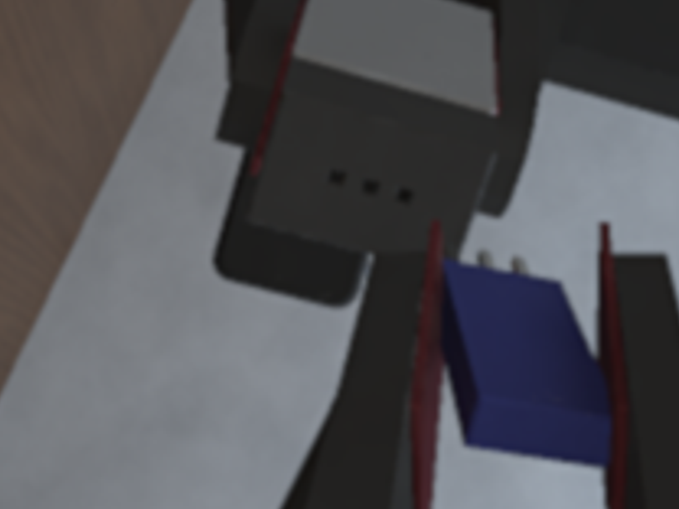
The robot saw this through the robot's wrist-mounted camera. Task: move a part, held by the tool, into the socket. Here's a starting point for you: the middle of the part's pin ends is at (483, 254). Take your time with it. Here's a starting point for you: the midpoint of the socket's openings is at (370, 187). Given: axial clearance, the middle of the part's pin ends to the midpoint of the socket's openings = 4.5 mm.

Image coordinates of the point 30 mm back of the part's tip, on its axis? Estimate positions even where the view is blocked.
(533, 402)

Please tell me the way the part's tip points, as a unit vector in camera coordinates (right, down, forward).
[-0.16, -0.28, 0.95]

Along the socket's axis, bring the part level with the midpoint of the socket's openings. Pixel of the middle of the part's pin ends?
(482, 233)

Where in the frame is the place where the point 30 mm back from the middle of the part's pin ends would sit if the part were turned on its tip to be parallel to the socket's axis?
(487, 436)

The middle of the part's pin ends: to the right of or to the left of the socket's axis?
Right

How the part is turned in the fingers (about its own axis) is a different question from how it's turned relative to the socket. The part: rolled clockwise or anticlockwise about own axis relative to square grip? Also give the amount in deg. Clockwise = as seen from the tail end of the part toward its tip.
Clockwise, 15°

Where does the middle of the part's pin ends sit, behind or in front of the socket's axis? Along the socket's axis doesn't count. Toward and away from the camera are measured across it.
Behind

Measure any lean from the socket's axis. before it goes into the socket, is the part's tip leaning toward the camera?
no
